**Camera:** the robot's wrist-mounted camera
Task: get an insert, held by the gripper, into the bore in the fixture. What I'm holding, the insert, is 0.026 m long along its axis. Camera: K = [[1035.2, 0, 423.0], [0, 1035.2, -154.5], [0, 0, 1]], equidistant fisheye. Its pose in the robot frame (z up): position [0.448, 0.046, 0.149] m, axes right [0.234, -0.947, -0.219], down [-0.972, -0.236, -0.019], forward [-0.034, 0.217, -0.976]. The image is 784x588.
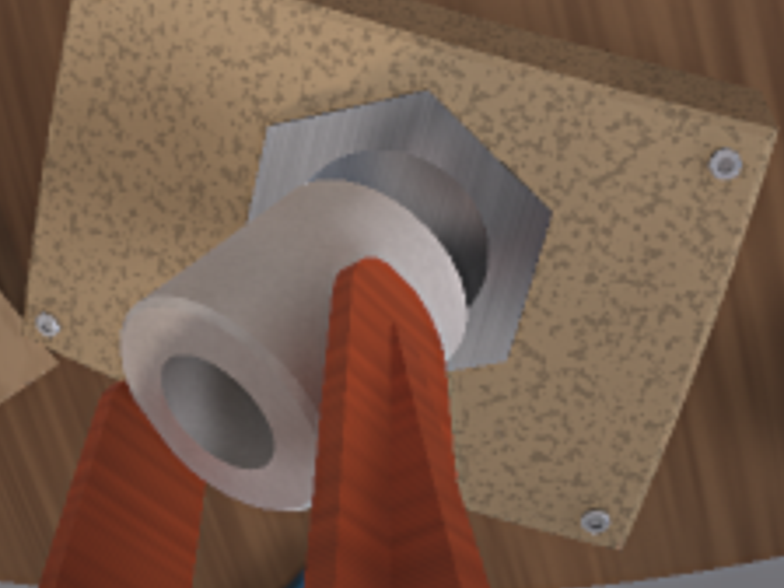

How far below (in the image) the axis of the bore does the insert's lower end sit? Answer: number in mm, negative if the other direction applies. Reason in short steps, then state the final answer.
Leading end at [363, 281], bore at [386, 247]
Gap along the axis ≈ 20.8 mm
Pushed straight in, it lands at [407, 221]
Its miss has a component of 27.8 px up in the image
Scale that way ≈ 7.09 px/mm
Offset = 27.8 / 7.09 = 3.9 mm
Answer: -3.9
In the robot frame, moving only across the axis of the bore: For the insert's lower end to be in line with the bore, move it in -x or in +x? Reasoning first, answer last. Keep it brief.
Move right ≈ -2.8 mm, along [0.24, -0.97, 0.00]
Move down in the image ≈ 3.9 mm, along [-0.97, -0.24, 0.00]
x: -2.8 × 0.24 + 3.9 × -0.97 = -4.5 mm
Answer: -x
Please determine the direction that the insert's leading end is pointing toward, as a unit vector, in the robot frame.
[0.27, -0.24, -0.93]
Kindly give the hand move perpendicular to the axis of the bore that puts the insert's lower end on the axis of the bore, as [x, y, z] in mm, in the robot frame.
[-4.5, 1.8, 0.0]
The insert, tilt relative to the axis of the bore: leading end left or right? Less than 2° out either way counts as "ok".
Right
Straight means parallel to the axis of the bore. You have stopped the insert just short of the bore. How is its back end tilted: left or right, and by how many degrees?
Left, 17°
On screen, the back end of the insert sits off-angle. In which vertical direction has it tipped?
Down
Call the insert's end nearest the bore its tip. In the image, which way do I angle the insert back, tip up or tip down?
Tip down
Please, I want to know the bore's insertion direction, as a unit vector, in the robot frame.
[0.00, 0.00, -1.00]
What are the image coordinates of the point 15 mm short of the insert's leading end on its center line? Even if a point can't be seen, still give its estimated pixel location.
[283, 354]
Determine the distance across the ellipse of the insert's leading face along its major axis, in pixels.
229
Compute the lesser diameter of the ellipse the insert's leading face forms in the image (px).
152
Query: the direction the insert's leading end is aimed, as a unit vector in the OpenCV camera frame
[0.49, -0.19, 0.85]
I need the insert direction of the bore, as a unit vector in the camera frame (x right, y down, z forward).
[0.22, 0.02, 0.98]
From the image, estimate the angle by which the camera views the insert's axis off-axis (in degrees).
48
